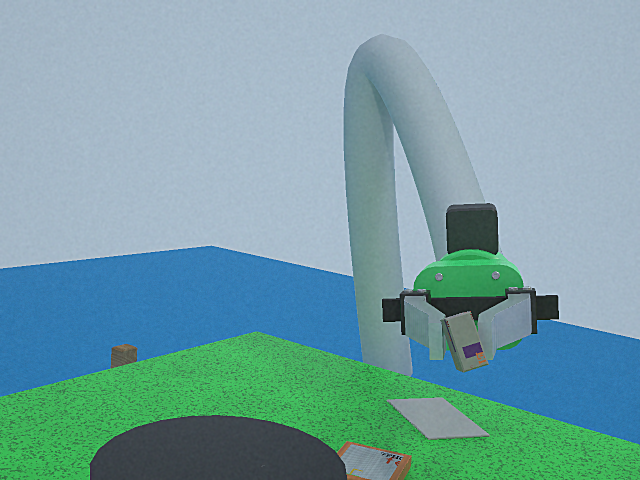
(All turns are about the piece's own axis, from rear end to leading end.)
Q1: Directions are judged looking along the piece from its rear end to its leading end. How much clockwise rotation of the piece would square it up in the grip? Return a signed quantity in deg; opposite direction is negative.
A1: -17
